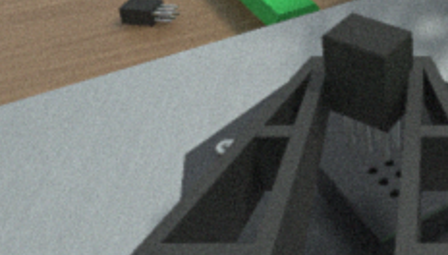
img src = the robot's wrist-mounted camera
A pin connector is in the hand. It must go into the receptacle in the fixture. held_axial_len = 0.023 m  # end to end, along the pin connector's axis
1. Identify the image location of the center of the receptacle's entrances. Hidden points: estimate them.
[391, 177]
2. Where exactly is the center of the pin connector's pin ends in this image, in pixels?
[373, 144]
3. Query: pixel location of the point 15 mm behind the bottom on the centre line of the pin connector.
[369, 74]
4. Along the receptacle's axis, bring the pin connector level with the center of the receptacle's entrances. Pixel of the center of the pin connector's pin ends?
[373, 179]
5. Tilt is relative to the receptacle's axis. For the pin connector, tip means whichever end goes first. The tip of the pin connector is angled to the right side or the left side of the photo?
It is angled to the right side.
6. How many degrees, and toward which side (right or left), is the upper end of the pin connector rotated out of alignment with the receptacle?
2° to the left
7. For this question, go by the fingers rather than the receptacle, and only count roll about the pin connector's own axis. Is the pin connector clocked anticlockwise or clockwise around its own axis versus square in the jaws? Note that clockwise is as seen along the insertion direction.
Clockwise
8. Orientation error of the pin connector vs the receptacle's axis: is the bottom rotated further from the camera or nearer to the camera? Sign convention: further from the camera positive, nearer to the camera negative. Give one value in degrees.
+3
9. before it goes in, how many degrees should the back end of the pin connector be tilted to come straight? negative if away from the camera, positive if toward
-3°
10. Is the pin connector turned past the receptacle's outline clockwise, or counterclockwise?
counterclockwise
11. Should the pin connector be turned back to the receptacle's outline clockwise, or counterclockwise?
clockwise
